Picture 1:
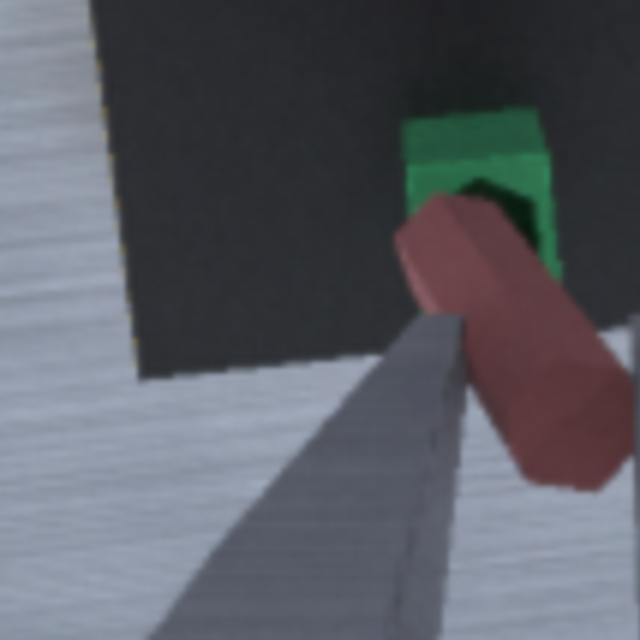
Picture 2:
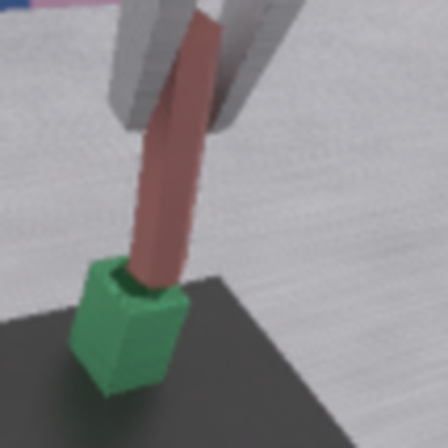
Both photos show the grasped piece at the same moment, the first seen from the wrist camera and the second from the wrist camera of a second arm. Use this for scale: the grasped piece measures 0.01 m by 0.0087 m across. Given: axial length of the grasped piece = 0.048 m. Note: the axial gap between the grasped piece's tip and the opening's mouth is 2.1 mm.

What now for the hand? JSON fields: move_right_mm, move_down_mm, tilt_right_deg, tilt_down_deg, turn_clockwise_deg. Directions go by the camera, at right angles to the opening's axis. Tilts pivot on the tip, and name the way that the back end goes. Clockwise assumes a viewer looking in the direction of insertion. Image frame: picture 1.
{"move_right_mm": 2.7, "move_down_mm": -0.2, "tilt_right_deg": -8, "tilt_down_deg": 0, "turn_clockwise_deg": 12}
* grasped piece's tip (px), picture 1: (452, 246)
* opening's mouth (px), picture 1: (484, 237)
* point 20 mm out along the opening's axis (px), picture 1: (493, 300)
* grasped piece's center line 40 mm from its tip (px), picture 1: (550, 388)
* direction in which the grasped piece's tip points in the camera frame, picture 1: [-0.21, -0.19, 0.96]
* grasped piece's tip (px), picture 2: (157, 268)
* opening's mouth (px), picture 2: (140, 279)
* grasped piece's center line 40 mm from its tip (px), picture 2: (183, 74)
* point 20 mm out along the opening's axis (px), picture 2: (168, 187)
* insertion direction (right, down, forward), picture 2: [-0.36, 0.64, 0.67]
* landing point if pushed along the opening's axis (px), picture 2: (154, 277)
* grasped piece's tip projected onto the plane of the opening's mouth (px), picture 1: (452, 240)
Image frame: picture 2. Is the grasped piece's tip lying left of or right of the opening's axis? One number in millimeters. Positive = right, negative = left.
+2.0
